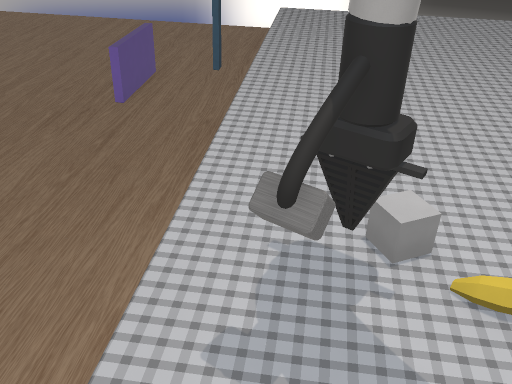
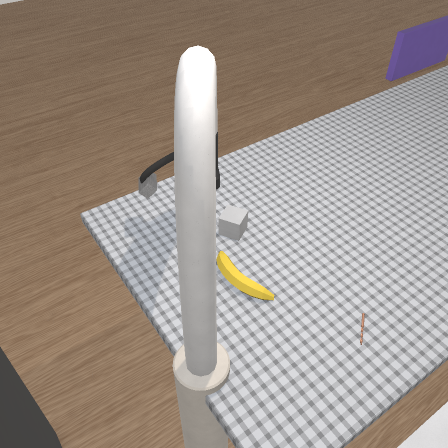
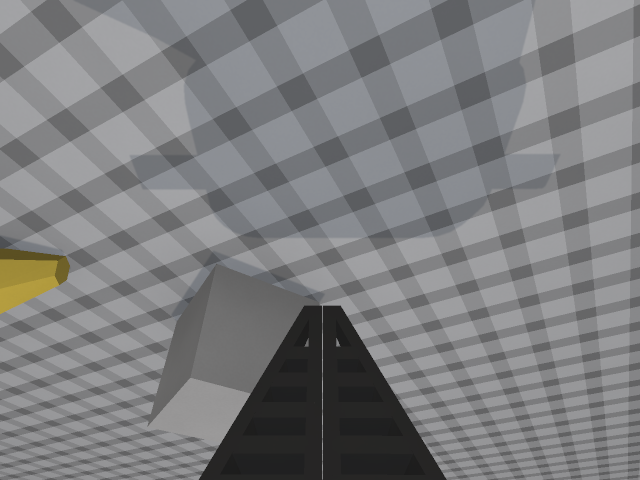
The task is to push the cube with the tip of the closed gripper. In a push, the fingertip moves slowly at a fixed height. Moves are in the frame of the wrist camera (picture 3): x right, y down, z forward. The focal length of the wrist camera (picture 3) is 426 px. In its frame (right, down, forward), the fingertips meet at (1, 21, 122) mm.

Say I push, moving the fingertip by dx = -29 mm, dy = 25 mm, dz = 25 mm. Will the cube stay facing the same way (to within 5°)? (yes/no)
no

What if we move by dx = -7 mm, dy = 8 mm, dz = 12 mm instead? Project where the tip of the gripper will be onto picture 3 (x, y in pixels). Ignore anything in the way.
(299, 330)

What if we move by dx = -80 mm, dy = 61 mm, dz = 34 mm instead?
(101, 464)
